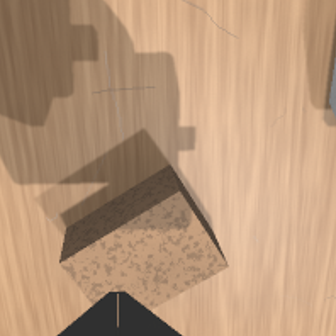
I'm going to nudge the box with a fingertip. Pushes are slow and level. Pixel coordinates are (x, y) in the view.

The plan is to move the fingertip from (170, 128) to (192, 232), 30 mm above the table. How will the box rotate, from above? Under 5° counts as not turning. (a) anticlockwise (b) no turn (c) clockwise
c

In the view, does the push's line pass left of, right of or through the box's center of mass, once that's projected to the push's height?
Right of it

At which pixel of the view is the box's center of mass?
(142, 246)
